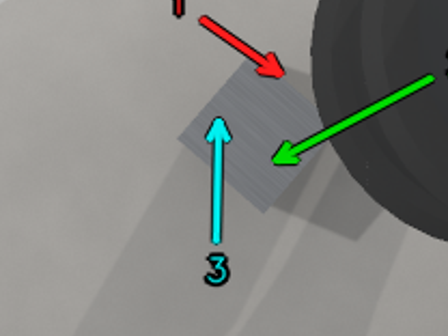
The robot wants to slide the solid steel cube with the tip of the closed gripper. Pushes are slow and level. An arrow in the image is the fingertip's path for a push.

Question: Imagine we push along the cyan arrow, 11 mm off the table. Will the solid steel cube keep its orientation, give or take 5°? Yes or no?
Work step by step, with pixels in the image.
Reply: The push goes from [216, 240] to [218, 121].
In the image, it goes mostly up.
The center of mass is at [260, 131].
The push's line passes left of the center of mass.
Pushing up, left of the center of mass, turns it clockwise.
Answer: No
